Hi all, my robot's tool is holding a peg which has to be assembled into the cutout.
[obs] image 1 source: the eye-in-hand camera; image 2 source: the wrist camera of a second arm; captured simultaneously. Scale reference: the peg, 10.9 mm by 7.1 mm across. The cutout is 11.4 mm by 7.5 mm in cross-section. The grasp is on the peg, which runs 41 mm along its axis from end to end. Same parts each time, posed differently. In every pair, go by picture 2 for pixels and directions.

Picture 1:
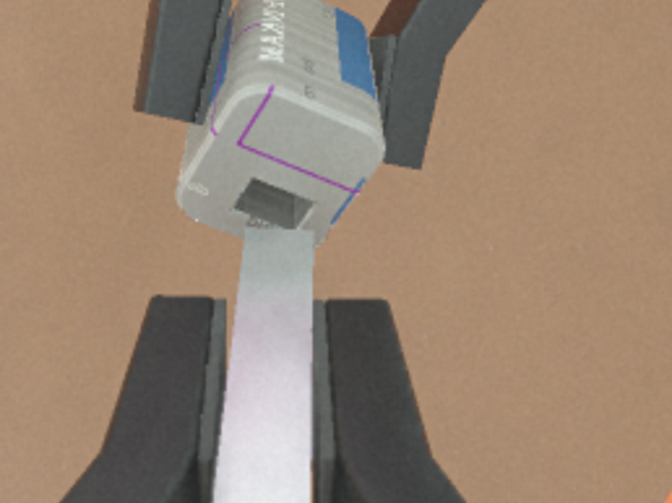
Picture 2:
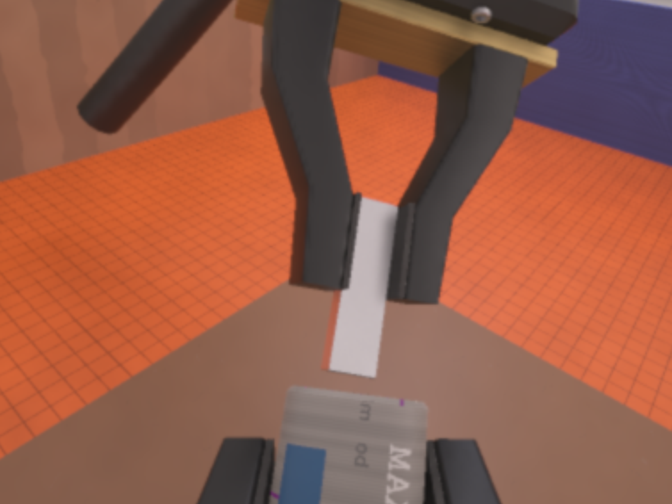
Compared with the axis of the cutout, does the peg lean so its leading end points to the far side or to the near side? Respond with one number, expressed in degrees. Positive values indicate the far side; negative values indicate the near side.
0
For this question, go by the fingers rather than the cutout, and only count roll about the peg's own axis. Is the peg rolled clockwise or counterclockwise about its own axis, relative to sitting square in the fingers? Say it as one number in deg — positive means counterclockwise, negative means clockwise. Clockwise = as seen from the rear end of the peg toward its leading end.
0
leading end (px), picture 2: (347, 374)
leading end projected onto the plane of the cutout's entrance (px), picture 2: (345, 392)
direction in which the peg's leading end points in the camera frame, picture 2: [-0.16, 0.92, -0.35]

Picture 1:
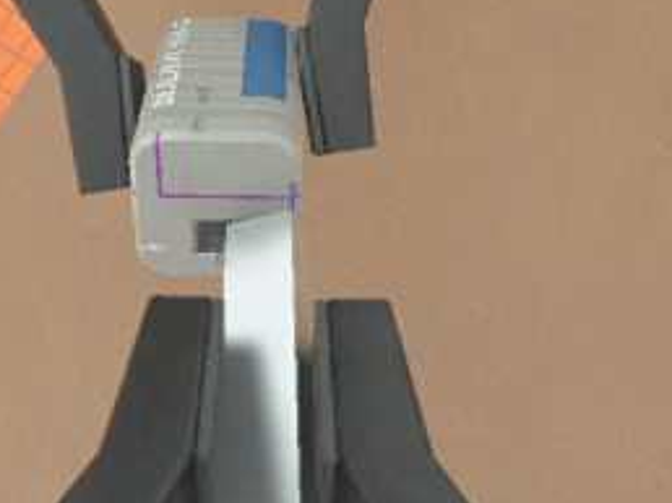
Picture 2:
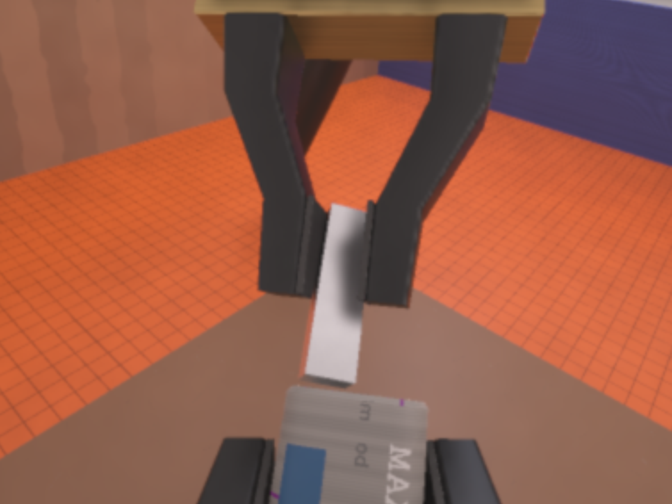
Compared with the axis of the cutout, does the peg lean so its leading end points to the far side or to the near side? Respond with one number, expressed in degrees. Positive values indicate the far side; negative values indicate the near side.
-10
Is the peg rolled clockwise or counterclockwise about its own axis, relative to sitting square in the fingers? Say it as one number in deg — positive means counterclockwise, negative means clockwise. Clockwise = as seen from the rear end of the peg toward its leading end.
23
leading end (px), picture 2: (326, 382)
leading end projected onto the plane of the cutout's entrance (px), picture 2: (325, 389)
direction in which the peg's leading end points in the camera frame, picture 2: [-0.12, 0.84, -0.52]
